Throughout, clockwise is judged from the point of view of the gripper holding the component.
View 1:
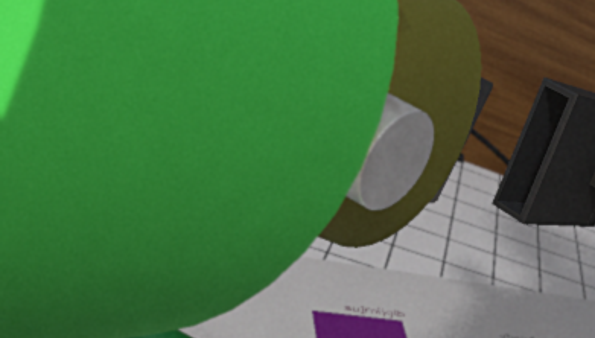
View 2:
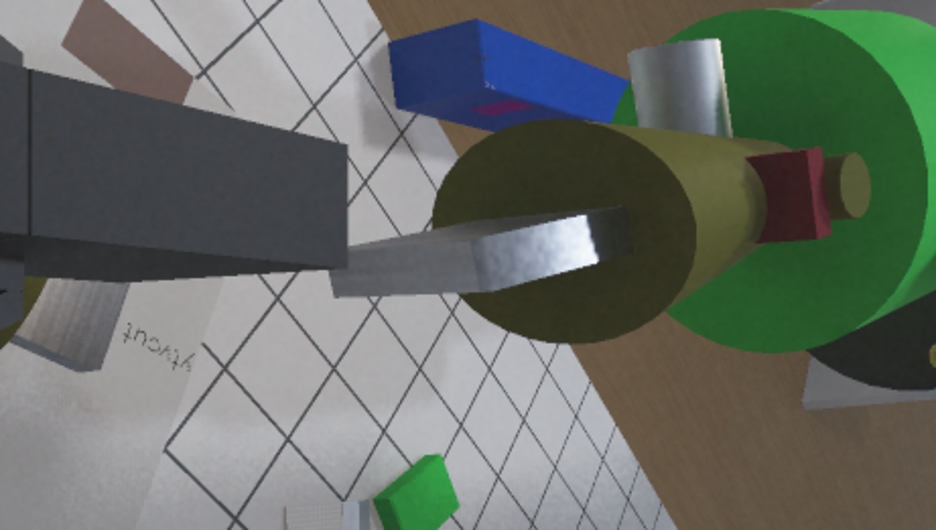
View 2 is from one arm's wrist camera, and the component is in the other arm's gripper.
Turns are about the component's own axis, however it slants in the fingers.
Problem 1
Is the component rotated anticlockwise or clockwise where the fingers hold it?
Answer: clockwise

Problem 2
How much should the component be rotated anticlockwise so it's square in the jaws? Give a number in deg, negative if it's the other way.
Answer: 26

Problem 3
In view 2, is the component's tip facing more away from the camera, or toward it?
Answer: toward
